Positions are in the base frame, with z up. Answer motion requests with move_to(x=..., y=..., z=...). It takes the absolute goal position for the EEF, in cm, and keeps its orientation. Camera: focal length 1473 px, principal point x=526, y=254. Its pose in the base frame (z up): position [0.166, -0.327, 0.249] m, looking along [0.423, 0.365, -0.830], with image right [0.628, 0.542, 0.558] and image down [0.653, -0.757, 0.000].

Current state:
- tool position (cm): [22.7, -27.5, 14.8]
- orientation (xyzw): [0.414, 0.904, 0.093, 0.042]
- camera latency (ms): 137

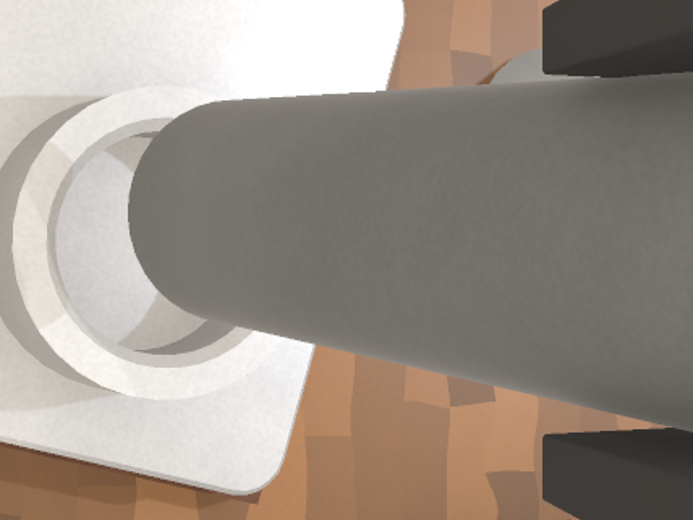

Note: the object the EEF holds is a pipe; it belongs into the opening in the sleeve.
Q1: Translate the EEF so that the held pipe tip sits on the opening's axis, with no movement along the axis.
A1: move_to(x=23.0, y=-27.7, z=14.8)
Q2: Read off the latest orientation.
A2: [0.414, 0.904, 0.093, 0.042]
